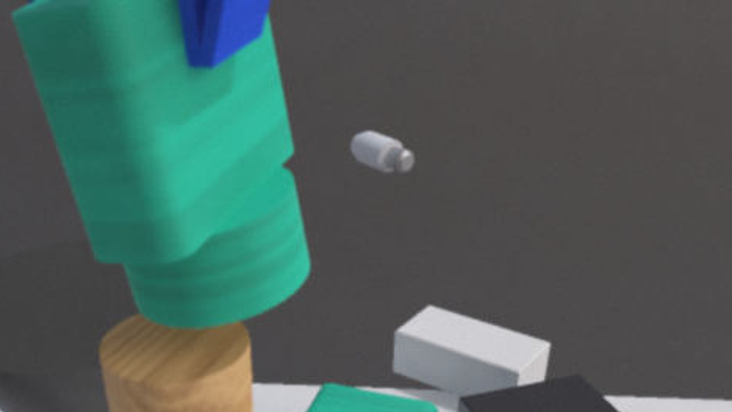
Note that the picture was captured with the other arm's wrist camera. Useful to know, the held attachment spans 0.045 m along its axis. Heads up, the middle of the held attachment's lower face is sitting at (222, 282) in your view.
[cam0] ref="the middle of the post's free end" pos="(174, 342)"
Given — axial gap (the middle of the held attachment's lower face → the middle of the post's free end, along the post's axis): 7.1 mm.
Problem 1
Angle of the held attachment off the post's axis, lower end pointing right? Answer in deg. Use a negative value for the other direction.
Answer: 9
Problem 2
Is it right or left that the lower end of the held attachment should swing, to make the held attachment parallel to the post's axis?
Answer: Left
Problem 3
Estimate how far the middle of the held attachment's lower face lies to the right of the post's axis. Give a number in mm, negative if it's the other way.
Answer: 8.2
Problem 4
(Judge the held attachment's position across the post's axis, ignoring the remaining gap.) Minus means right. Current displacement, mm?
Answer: -8.2 mm
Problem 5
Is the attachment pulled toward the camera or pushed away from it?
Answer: pushed
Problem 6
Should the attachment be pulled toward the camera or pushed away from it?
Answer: pulled
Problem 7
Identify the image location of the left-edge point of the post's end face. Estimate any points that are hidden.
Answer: (99, 349)
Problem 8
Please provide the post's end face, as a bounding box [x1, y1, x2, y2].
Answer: [99, 306, 248, 383]
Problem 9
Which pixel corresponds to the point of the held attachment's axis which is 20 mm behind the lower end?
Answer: (190, 156)
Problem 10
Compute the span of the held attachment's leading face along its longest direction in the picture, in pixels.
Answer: 177 px
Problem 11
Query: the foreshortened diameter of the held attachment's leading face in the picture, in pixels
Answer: 79 px
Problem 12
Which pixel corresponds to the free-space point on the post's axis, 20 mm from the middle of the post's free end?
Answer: (159, 219)
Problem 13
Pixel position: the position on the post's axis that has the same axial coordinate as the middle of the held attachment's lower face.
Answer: (169, 300)
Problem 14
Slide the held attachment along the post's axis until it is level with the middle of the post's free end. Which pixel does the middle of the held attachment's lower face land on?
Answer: (225, 322)
